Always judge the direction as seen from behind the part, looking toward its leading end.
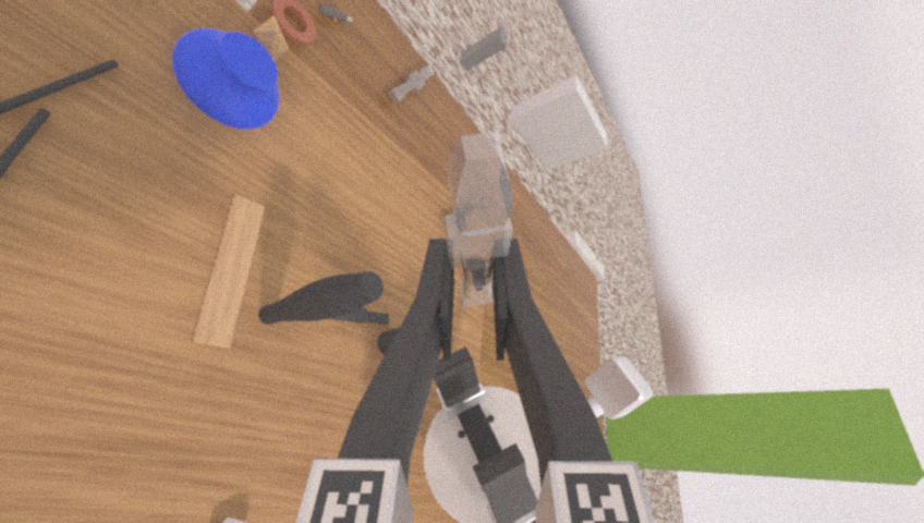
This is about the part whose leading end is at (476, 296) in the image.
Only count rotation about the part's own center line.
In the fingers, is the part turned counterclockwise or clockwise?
counterclockwise
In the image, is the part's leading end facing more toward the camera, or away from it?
away
